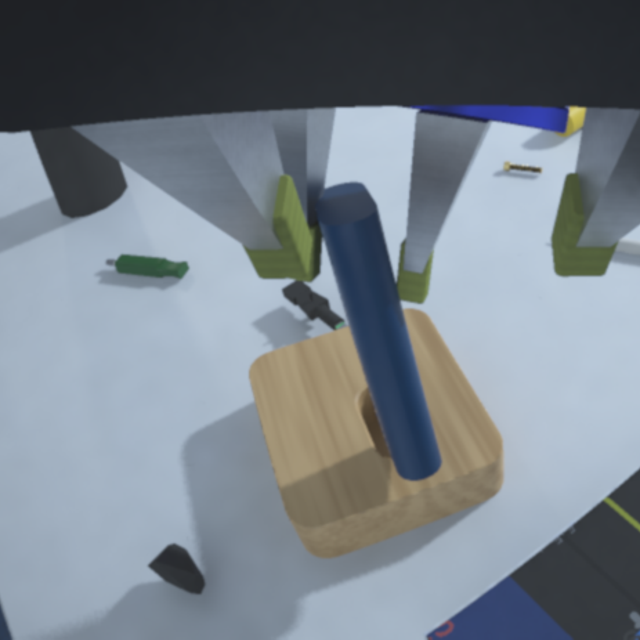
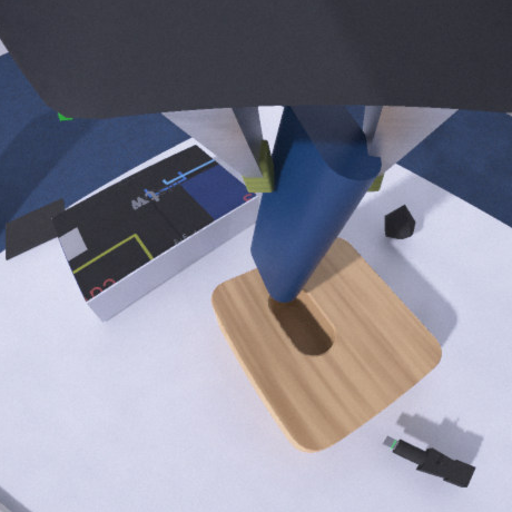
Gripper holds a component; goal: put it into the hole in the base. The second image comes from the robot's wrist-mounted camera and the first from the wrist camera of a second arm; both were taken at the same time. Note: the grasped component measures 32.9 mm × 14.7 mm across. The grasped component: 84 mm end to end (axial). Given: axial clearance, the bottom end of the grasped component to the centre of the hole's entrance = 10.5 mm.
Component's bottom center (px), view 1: [411, 446]
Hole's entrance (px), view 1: [390, 417]
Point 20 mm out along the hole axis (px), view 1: [382, 380]
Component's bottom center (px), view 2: [274, 268]
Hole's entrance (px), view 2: [301, 318]
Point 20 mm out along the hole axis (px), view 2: [305, 296]
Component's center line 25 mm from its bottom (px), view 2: [284, 242]
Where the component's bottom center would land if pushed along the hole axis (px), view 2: [274, 280]
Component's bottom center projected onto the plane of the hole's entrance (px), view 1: [415, 464]
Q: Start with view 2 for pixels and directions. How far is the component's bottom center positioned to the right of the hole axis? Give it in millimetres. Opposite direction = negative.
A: -14
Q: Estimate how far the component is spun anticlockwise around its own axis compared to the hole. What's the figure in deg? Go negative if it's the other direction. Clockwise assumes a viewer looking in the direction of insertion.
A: -4
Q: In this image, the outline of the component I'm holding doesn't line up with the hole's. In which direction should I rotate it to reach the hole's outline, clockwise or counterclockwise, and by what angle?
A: Counterclockwise, 4°.
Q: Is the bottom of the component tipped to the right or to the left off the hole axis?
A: Left
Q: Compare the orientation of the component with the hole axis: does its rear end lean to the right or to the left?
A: Right
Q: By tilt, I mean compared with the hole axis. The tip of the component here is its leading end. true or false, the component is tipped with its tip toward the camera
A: false
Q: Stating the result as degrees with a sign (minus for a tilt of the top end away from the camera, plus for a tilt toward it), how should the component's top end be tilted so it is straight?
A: -10°
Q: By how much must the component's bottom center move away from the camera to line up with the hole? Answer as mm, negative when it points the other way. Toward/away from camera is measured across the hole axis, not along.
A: -18
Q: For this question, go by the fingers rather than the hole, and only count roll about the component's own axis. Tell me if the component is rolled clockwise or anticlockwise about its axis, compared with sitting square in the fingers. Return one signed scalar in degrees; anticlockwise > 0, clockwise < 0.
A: 28
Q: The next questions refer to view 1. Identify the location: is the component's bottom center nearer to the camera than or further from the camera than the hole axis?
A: Nearer
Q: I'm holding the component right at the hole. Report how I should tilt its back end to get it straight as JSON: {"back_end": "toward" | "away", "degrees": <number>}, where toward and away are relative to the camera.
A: {"back_end": "toward", "degrees": 13}
